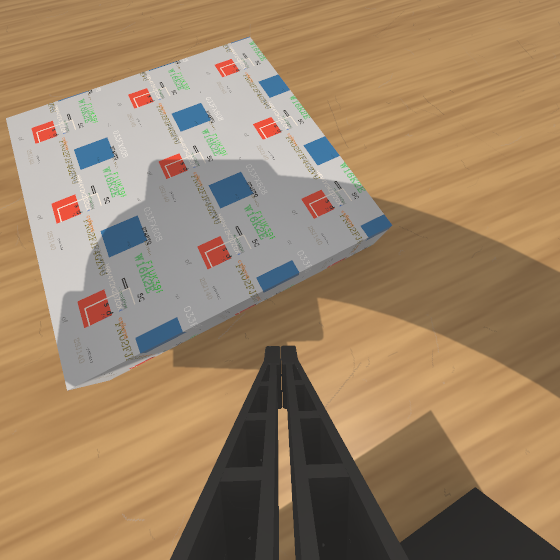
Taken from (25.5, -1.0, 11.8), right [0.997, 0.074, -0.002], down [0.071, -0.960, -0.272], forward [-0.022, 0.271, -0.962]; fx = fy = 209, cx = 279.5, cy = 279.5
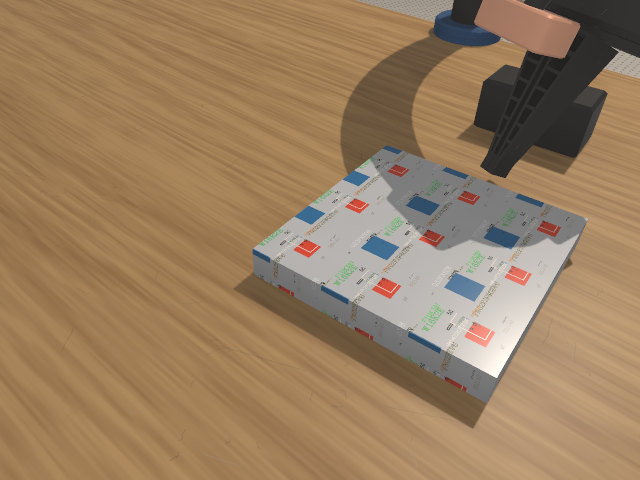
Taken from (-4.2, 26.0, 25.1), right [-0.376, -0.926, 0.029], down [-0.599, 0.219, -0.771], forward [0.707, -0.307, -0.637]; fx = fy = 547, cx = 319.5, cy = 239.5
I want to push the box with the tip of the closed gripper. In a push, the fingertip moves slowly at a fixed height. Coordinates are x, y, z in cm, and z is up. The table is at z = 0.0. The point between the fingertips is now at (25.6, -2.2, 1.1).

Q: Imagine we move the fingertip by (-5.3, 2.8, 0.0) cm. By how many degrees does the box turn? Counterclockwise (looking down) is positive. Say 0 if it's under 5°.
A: -12

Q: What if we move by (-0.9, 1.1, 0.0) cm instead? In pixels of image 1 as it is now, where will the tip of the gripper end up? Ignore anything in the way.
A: (265, 340)
